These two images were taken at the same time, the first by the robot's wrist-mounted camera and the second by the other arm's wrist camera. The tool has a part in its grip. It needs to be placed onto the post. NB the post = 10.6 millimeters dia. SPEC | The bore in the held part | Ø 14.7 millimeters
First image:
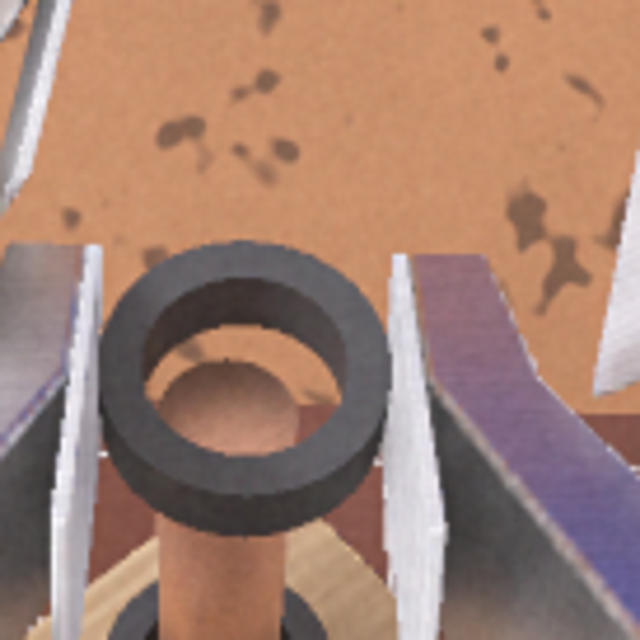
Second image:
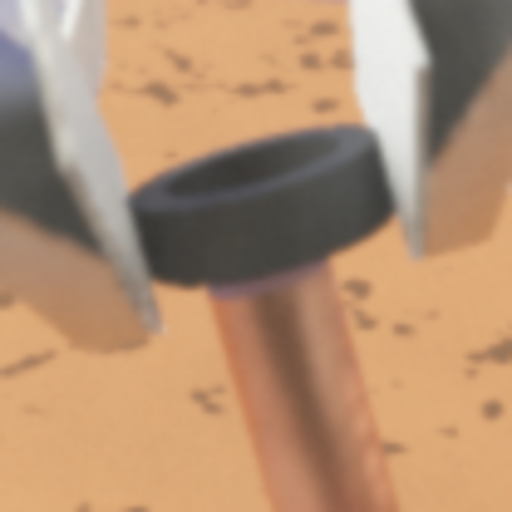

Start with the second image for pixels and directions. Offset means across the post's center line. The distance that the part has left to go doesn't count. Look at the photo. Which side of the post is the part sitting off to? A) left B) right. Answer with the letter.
B
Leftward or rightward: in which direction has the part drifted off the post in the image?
Rightward
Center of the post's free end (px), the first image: (227, 419)
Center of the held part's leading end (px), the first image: (242, 411)
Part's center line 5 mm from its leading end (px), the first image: (244, 375)
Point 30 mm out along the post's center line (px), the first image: (236, 181)
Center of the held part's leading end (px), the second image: (272, 242)
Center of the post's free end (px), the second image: (268, 275)
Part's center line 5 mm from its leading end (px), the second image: (256, 183)
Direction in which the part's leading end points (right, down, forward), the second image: [0.26, 0.95, 0.17]
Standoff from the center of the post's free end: 2.8 mm
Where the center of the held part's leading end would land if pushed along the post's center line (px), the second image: (281, 274)
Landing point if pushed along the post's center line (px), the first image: (241, 430)
